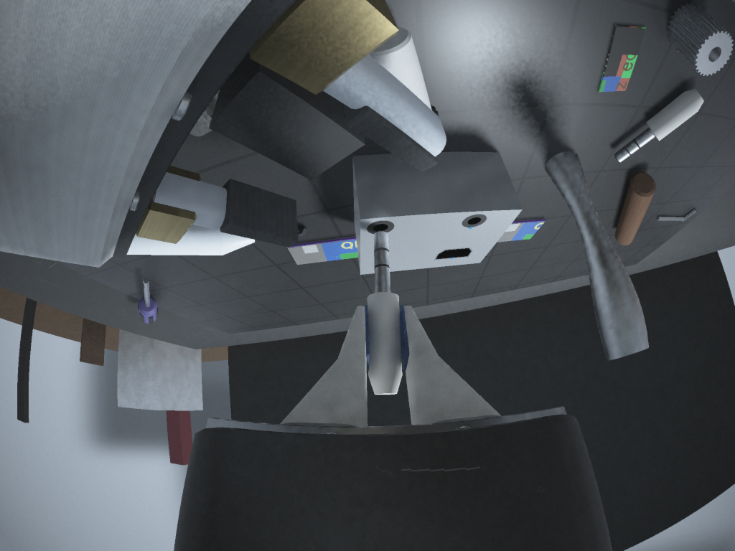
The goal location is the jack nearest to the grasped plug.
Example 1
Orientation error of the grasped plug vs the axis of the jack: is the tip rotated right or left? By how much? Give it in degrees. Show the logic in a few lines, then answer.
Tip at (380, 233)
50 mm back along its center line: (384, 346)
If it were straight, that would be at (397, 346)
The difference has a component of 12.3 px left
At about 2.59 px/mm, that's 12.3 / 2.59 = 4.7 mm
Its tail end leans asin(4.7 / 50) = 5° that way, so its tip points right
Final answer: 5° right
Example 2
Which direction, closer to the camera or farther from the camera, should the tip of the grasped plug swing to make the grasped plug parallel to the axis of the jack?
closer
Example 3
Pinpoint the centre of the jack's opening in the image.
(380, 227)
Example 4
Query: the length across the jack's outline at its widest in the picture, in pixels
15
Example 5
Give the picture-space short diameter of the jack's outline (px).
7
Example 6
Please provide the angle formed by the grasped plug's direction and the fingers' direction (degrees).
24
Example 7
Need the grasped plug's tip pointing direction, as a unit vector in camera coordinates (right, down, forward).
[-0.01, -0.92, 0.40]
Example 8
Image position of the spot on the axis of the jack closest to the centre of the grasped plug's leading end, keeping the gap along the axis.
(381, 230)
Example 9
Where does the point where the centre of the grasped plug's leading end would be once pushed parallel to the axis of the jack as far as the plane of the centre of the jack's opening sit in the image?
(380, 229)
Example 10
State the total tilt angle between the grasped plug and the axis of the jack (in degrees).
6
